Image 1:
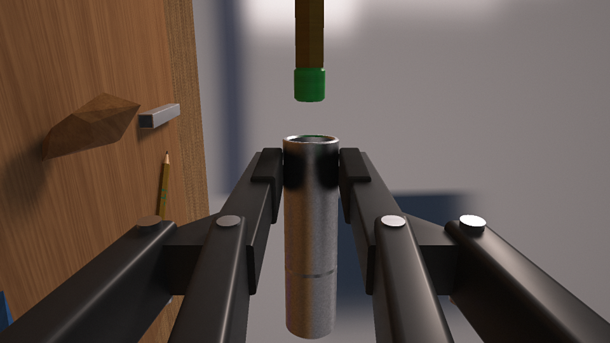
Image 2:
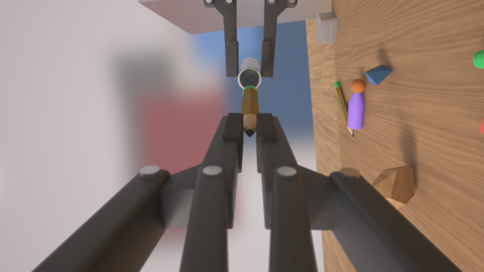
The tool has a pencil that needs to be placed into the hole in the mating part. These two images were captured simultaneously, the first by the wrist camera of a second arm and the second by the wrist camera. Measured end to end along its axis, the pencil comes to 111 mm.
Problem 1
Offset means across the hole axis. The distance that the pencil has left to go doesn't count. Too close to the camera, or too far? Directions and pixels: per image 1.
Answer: Too far.
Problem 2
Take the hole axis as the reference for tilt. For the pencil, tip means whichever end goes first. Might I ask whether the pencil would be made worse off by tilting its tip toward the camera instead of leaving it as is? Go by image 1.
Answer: No
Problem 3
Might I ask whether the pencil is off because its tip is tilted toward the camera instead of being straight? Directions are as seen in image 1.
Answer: No
